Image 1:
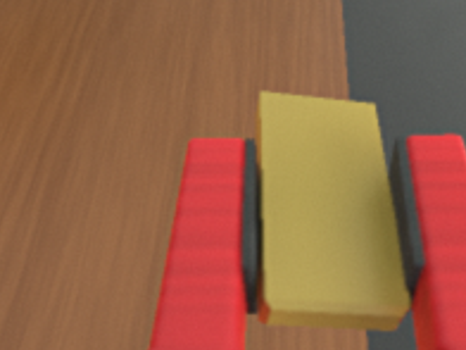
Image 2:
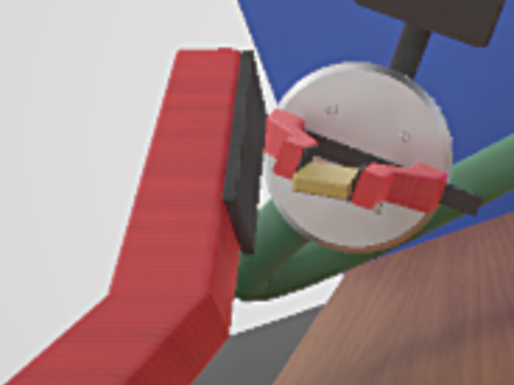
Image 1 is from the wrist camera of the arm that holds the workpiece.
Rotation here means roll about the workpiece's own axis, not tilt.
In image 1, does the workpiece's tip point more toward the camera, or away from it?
Away

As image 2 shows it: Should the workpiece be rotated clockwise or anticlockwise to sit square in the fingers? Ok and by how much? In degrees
11 degrees clockwise

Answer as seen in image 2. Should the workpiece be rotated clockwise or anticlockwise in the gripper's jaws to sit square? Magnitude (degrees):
11 degrees clockwise

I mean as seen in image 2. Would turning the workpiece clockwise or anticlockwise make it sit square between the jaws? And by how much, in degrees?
11 degrees clockwise
